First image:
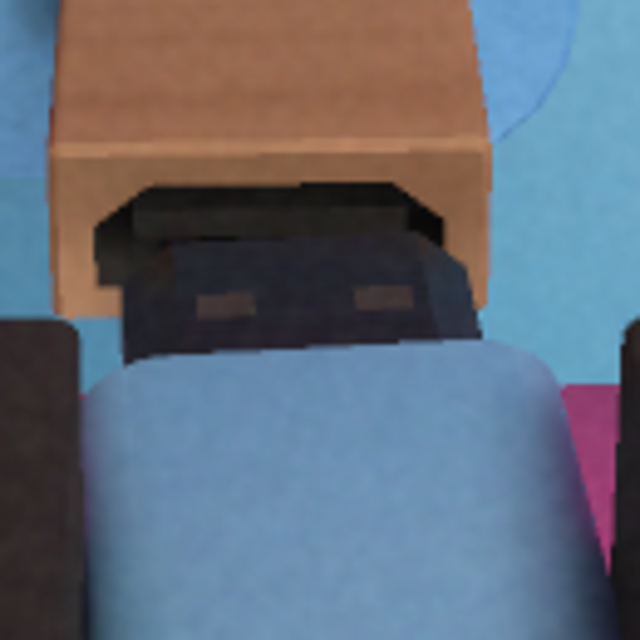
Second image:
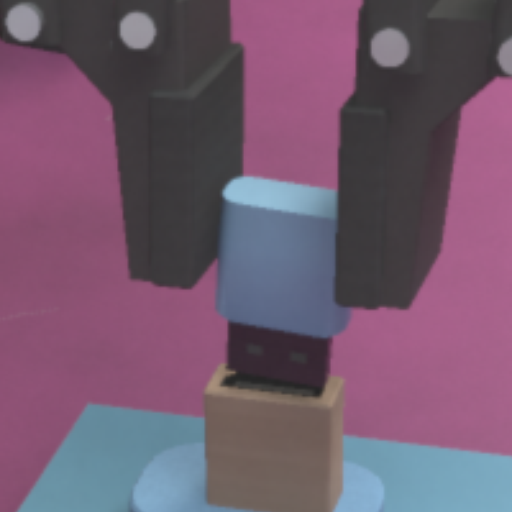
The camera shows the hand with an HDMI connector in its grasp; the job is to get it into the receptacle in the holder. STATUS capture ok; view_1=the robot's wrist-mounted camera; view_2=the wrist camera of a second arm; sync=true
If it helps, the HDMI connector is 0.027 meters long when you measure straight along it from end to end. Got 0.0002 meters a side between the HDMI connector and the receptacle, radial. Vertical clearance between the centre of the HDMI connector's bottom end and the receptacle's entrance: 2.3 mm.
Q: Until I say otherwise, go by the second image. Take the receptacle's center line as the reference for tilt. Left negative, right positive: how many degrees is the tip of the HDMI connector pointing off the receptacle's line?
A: -4°
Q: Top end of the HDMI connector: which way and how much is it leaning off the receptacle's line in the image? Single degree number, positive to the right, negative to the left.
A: 4°
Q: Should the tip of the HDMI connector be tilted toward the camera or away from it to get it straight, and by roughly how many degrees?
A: Toward the camera, 2°
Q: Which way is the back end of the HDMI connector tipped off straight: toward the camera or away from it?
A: The back end is tipped toward the camera.
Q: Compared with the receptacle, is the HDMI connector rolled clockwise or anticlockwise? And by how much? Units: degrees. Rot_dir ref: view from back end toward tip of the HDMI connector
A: 1° clockwise
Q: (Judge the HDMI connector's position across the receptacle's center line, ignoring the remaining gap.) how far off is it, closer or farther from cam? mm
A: closer, 1 mm
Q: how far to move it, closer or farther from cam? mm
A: farther, 1 mm
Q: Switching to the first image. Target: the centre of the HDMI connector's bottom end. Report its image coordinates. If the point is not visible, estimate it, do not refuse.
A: (293, 279)
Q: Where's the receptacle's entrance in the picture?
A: (270, 234)
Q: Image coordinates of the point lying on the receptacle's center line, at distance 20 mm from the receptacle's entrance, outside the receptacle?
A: (281, 582)
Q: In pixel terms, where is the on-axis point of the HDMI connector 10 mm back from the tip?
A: (319, 448)
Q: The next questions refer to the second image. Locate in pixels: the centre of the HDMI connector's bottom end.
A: (278, 372)
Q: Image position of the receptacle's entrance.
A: (273, 383)
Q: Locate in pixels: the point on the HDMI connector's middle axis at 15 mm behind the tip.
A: (285, 276)
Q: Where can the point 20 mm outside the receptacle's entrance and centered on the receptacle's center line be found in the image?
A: (272, 253)
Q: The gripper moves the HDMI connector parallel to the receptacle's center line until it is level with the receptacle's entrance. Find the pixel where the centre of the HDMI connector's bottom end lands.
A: (278, 386)
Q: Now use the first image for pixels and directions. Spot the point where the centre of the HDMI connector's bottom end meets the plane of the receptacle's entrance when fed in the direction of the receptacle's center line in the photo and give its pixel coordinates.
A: (291, 245)
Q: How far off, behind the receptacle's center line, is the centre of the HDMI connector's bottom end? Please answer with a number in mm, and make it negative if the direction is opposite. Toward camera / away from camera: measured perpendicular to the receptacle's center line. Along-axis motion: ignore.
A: 1
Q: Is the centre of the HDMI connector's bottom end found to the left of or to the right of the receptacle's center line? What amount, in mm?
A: 1 mm right
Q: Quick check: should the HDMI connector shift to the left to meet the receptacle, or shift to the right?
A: It should shift to the left.
